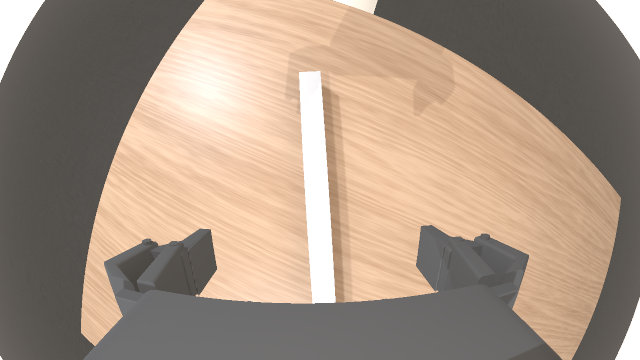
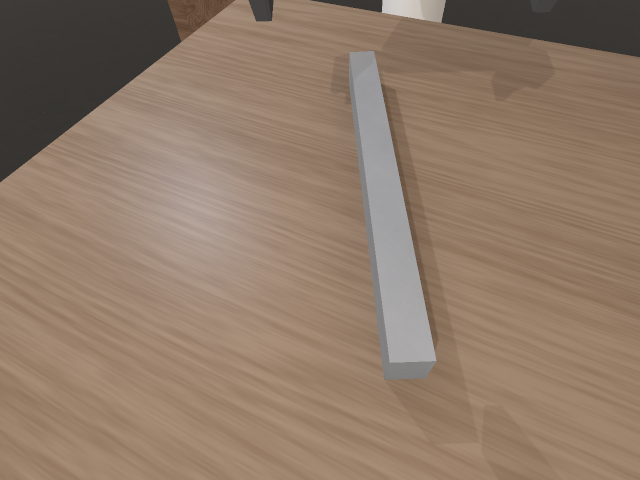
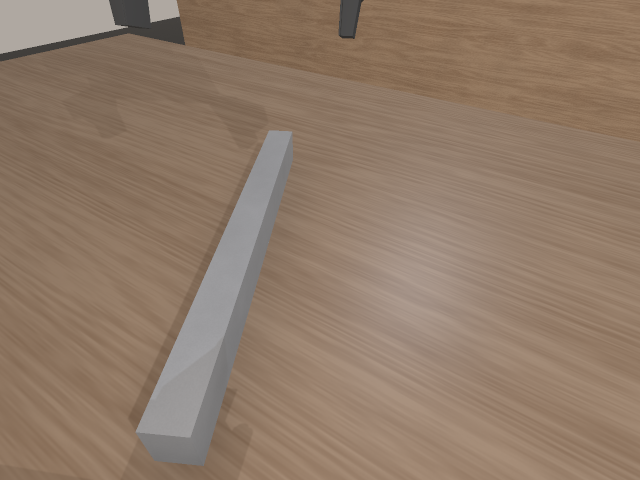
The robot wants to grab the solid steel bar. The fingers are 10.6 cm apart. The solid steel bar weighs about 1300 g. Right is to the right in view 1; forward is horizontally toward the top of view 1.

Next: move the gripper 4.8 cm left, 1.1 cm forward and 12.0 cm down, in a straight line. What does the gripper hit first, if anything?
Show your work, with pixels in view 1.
Path of the gripper's tip: (316, 252) to (266, 216)
Height above the table: 13.6 cm to 1.5 cm
After 11.4 cm, a finger hits the solid steel bar at (329, 229).
Answer: The solid steel bar

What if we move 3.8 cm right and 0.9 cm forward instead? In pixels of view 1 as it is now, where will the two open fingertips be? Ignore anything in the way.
(286, 235) and (477, 225)

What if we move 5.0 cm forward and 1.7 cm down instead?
(226, 159) and (405, 156)

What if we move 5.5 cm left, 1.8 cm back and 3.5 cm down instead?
(165, 260) and (313, 268)

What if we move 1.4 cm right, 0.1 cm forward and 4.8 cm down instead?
(260, 238) and (410, 233)

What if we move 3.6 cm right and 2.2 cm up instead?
(275, 263) and (497, 246)

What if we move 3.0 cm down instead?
(232, 241) and (400, 239)

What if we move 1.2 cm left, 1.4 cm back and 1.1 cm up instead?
(187, 278) and (403, 280)

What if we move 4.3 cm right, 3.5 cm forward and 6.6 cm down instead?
(302, 189) and (434, 187)
